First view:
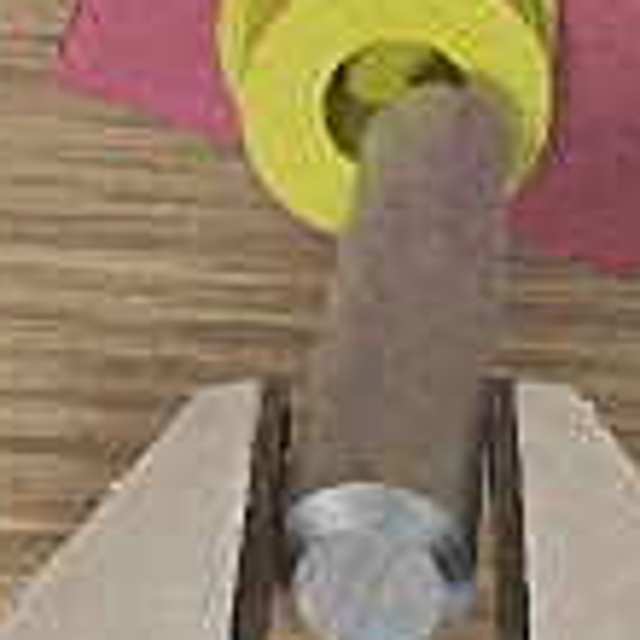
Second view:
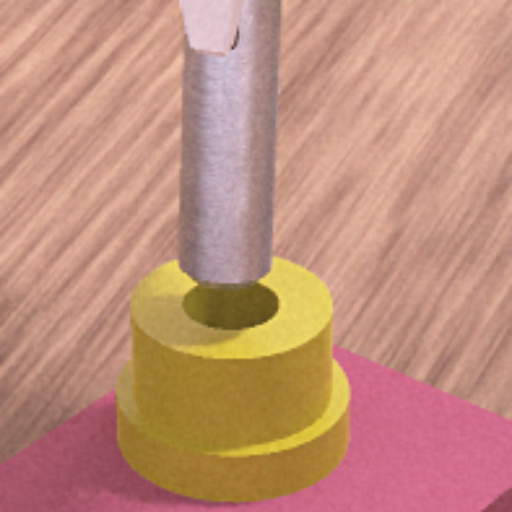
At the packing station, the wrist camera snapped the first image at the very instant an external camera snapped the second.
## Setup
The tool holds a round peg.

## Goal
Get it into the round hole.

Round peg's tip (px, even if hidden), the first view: (439, 141)
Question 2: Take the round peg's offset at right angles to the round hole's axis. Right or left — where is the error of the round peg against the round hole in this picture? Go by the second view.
Left
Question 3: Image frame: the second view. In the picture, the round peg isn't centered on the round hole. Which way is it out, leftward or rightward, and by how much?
Leftward, 0.7 mm
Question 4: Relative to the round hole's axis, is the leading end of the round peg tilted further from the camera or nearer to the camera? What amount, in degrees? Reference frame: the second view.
Nearer, 8°
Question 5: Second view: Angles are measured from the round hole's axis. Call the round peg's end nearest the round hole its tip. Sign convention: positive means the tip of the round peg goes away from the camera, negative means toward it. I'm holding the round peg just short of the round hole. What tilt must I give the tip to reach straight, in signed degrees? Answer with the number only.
8
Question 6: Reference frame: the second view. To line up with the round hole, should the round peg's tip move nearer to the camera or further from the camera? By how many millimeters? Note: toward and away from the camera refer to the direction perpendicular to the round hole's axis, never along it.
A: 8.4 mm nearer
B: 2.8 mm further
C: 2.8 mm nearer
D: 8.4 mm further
B
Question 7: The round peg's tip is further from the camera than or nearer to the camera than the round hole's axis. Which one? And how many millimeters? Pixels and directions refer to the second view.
Nearer, 2.8 mm
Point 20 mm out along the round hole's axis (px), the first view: (412, 254)
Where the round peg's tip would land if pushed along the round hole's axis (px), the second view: (224, 316)
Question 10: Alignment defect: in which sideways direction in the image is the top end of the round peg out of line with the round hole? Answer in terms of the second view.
Right
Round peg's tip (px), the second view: (224, 276)
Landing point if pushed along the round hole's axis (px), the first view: (434, 105)
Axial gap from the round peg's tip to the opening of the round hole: 5.5 mm
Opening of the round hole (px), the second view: (231, 303)
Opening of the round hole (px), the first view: (396, 106)
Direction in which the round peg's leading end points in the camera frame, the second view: [0.02, 0.95, 0.31]
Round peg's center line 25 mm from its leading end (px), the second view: (230, 73)
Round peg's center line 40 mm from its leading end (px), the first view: (380, 514)
